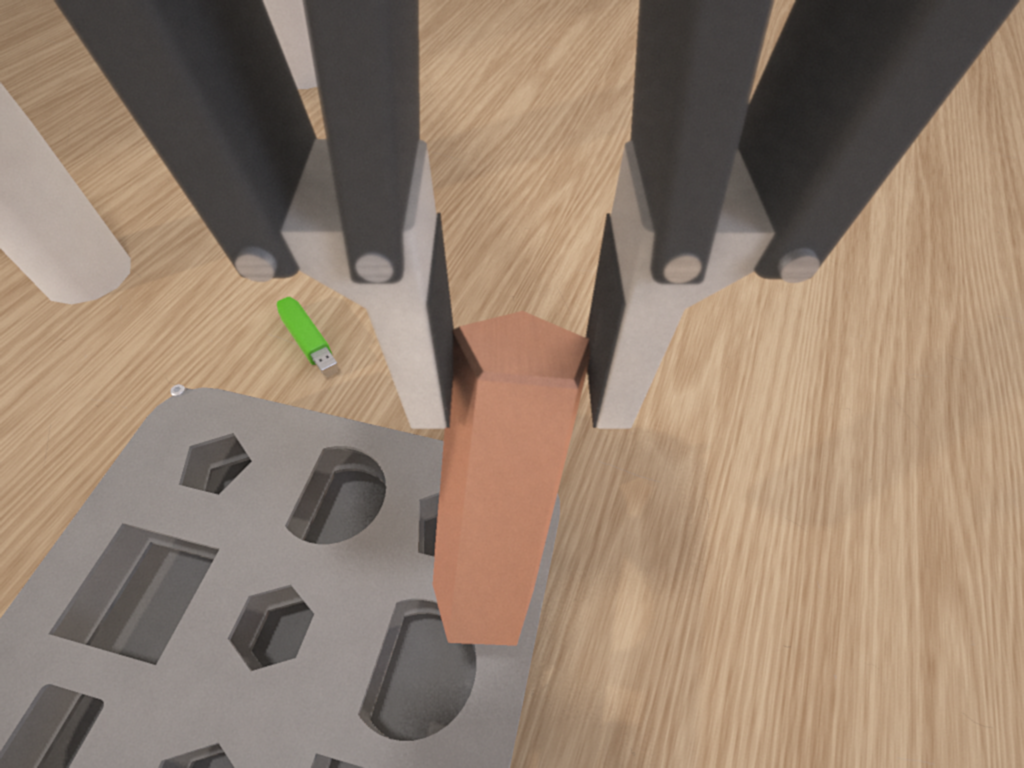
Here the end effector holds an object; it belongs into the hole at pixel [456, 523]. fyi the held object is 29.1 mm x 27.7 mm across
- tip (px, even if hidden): (482, 604)
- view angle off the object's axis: 34 degrees
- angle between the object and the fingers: 20 degrees
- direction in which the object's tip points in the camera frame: [-0.13, 0.82, 0.56]
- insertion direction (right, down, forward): [-0.04, 0.57, 0.82]
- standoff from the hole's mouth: 27.6 mm
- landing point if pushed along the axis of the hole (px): (483, 625)
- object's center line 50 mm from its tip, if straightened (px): (481, 545)
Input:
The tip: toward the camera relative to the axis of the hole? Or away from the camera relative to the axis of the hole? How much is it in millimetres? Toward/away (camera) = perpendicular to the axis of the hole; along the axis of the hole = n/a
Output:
toward, 35.1 mm
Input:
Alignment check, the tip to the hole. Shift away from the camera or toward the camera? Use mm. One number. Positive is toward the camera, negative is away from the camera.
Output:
-35.1
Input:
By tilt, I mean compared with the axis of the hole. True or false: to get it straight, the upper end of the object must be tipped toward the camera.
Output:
True
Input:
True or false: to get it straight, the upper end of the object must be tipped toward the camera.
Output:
True
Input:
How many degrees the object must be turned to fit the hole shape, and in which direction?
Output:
13° clockwise
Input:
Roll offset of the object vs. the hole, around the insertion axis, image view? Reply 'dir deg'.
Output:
ccw 13
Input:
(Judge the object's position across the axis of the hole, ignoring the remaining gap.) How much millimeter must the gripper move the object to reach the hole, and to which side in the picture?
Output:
5.9 mm to the left
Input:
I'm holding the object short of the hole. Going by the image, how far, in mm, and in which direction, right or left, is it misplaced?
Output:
5.9 mm, right
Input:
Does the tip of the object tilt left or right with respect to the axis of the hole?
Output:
left
